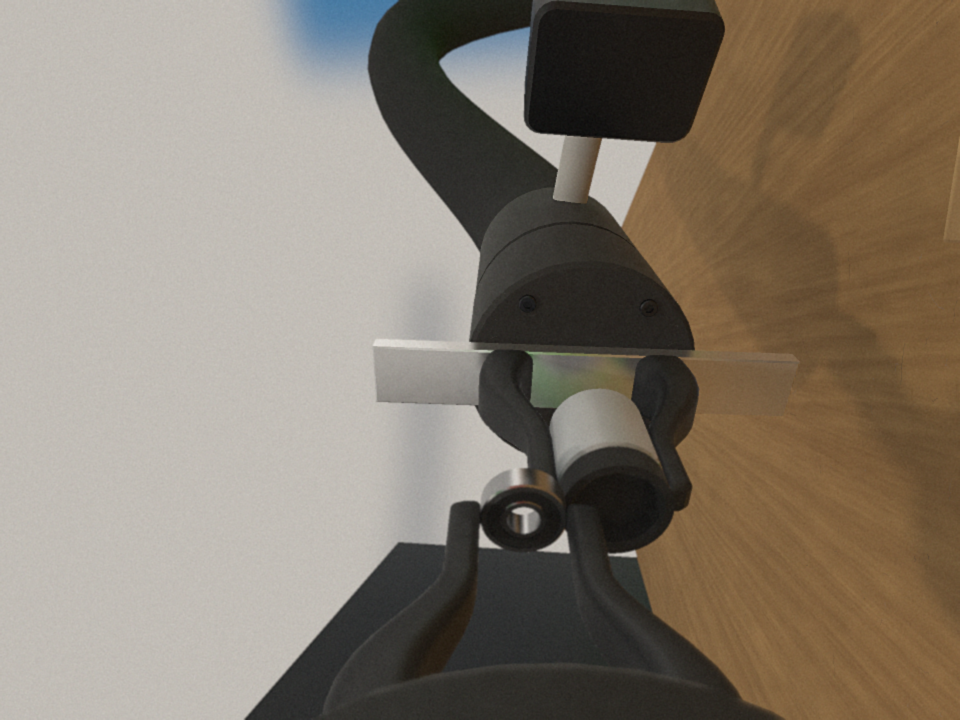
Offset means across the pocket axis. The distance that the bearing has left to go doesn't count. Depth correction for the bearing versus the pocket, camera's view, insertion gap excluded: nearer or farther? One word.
farther
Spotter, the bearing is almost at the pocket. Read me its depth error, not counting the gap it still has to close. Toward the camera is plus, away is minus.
+5.7 mm
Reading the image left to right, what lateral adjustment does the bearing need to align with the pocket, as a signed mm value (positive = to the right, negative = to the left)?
+18.5 mm
